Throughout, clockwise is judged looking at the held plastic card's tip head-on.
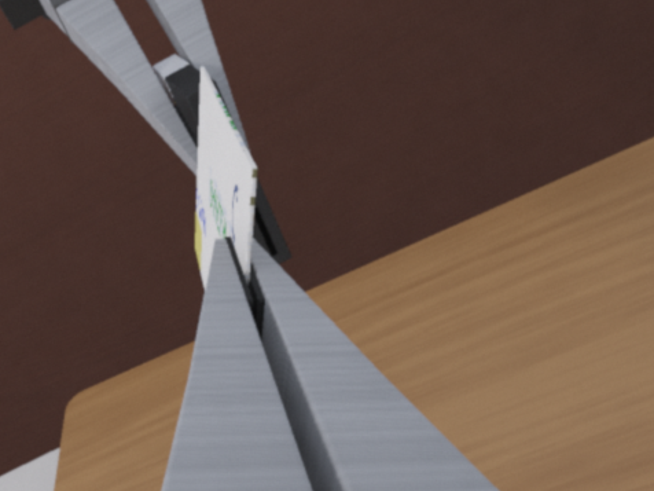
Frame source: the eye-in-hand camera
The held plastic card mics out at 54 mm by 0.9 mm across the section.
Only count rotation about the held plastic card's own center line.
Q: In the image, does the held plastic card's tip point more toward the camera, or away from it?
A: away
